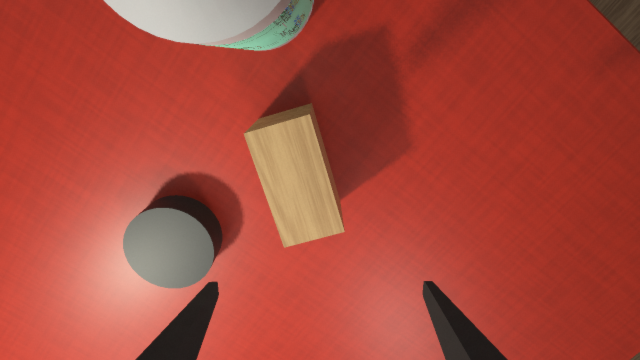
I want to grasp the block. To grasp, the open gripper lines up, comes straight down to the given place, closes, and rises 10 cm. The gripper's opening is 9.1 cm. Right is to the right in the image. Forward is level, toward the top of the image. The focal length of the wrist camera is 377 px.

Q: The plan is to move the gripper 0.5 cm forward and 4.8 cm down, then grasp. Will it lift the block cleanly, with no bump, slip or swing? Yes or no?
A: No

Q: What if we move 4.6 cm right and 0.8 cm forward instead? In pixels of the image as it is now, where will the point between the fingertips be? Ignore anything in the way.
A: (424, 271)

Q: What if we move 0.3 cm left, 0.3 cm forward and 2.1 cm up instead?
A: (311, 311)
